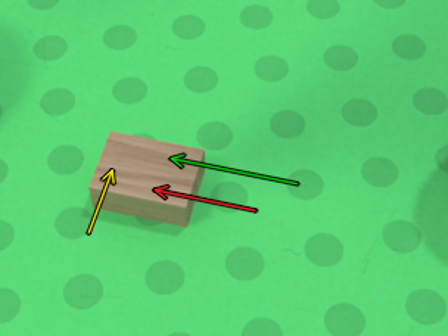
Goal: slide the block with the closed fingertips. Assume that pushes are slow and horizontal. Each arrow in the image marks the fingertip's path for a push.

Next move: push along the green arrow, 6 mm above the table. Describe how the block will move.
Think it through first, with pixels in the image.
The push goes from [297, 183] to [171, 158].
In the image, it goes mostly left.
The center of mass is at [148, 178].
The push's line passes above the center of mass.
Pushing left, above the center of mass, turns it counterclockwise.
Answer: It slides, and turns counterclockwise by about 20° (seen from above).
